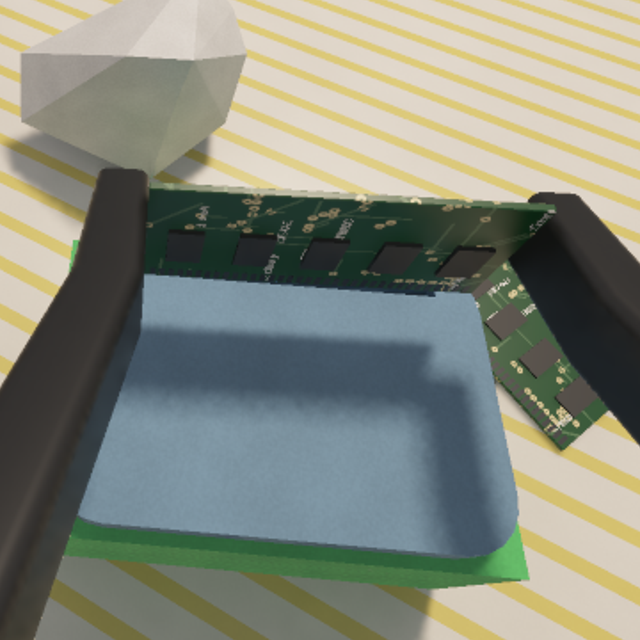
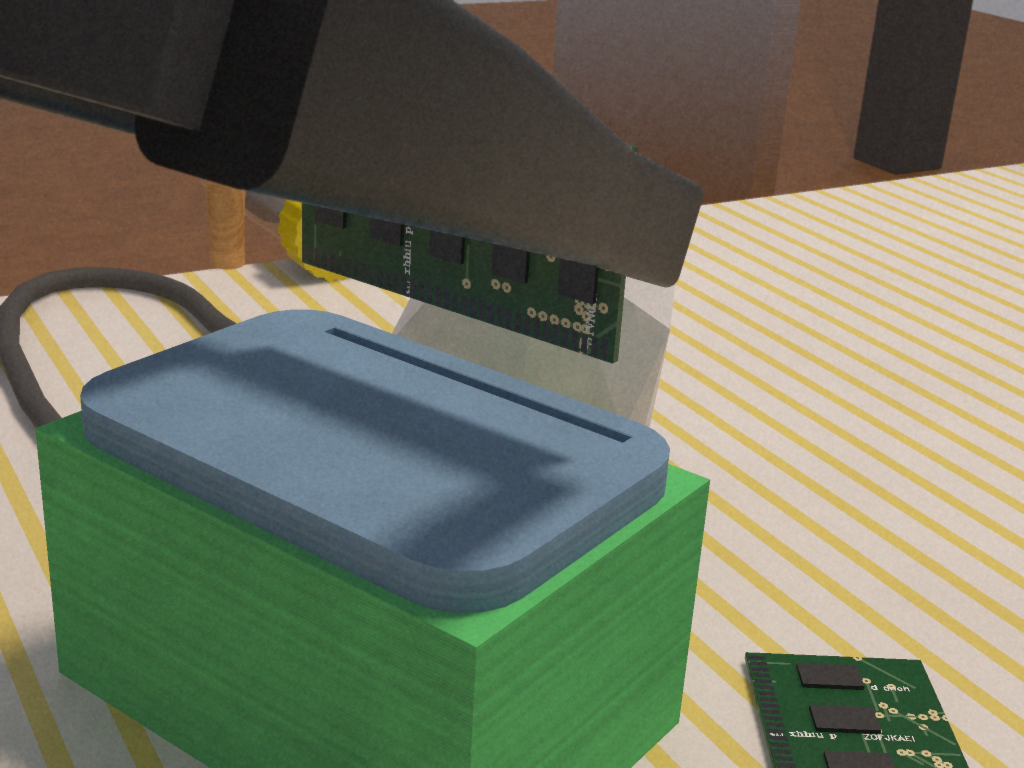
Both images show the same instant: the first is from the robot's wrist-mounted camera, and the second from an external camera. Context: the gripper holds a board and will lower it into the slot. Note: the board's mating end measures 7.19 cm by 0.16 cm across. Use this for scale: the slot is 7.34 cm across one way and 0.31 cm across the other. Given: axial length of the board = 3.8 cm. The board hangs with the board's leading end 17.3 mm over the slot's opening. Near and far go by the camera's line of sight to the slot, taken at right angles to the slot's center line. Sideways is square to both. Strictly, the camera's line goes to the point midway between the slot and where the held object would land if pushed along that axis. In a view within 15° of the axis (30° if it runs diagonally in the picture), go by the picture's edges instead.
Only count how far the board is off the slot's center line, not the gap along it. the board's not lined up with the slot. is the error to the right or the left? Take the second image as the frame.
to the left
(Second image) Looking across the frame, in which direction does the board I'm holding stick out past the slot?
To the left.
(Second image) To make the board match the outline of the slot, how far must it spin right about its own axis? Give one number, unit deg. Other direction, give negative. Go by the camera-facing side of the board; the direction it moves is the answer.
-1
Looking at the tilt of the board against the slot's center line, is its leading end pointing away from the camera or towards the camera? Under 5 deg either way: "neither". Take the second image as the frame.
neither
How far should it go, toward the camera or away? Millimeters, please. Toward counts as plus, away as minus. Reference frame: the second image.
-6.7 mm
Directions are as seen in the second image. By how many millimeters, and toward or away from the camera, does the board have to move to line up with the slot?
6.7 mm away from the camera.
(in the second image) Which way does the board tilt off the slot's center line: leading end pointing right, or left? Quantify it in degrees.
0 deg
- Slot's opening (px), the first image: (285, 278)
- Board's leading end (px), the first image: (306, 280)
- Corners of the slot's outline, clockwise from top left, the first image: (138, 261), (433, 284), (435, 296), (137, 273)
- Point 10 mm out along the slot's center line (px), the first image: (293, 261)
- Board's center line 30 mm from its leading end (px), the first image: (340, 216)
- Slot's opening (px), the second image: (467, 380)
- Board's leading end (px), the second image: (449, 309)
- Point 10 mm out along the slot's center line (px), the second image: (469, 332)
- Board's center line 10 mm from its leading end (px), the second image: (451, 257)
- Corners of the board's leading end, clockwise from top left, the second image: (307, 264), (313, 262), (610, 359), (605, 362)
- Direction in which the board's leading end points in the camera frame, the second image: [-0.05, 0.91, 0.42]
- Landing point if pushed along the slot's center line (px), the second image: (445, 394)
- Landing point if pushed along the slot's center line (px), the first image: (290, 309)
